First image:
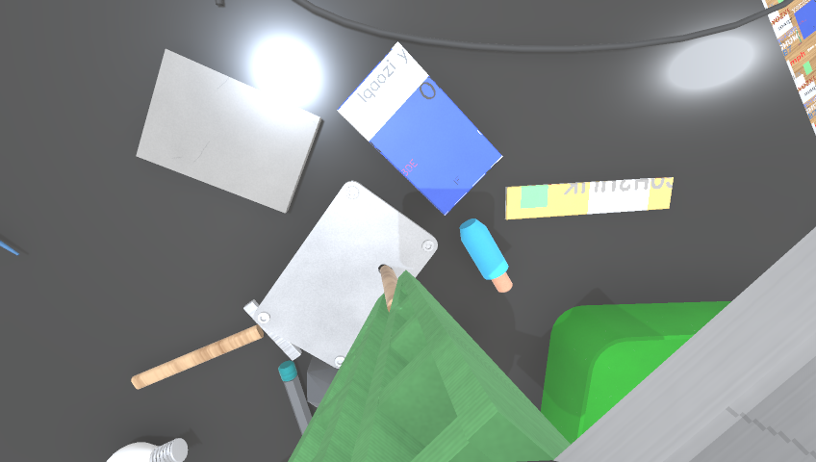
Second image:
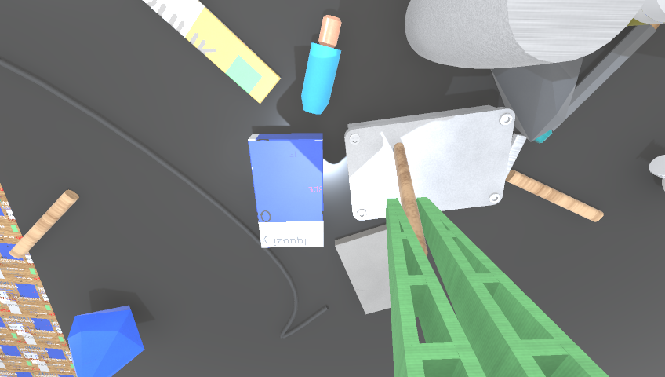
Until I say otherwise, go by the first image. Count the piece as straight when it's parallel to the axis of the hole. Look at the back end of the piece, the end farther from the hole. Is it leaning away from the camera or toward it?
Toward it
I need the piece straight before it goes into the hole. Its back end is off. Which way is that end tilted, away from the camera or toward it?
Toward the camera.
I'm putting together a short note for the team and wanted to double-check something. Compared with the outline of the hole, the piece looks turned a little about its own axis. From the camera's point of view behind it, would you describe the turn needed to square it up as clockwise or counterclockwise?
Counterclockwise
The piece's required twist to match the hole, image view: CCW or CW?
CCW
